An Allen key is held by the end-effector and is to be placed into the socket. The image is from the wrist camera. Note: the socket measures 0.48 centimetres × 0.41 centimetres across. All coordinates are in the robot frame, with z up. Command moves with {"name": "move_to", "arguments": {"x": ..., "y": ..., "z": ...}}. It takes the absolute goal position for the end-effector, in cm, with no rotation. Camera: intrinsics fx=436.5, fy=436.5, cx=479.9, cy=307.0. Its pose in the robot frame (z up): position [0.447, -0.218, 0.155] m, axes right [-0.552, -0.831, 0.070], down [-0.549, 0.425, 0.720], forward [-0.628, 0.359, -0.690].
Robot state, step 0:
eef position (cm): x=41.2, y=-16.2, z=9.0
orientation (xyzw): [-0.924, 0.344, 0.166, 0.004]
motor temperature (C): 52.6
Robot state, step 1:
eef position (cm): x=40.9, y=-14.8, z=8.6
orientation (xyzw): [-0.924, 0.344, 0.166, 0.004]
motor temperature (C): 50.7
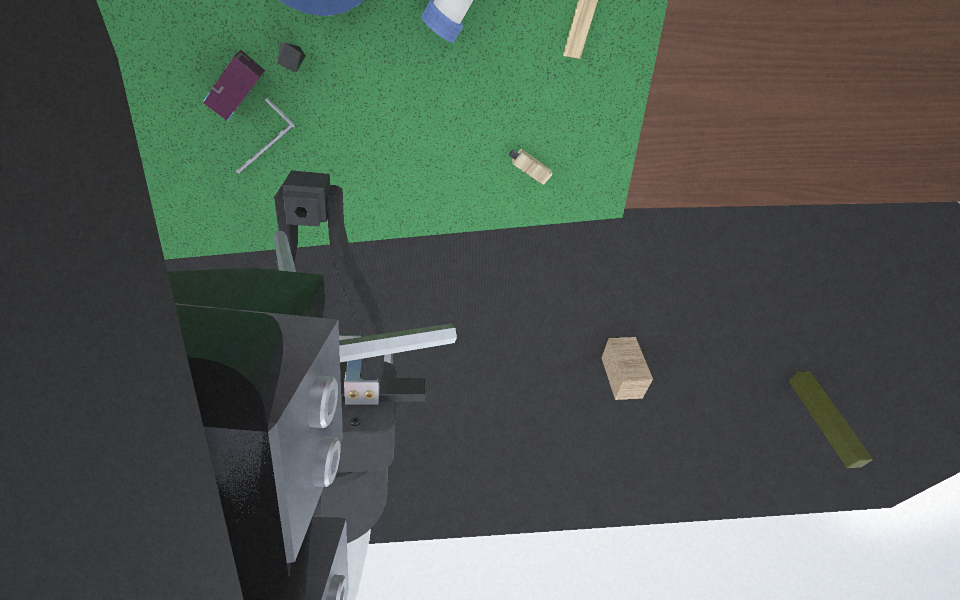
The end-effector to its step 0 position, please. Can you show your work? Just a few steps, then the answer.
Now at x=40.9, y=-14.8, z=8.6
Move by x=0.3, y=-1.4, z=0.4
x: 40.9 + 0.3 = 41.2
y: -14.8 - 1.4 = -16.2
z: 8.6 + 0.4 = 9.0
So: {"name": "move_to", "arguments": {"x": 41.2, "y": -16.2, "z": 9.0}}
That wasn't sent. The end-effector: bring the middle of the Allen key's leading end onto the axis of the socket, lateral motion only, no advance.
{"name": "move_to", "arguments": {"x": 40.7, "y": -15.1, "z": 8.6}}
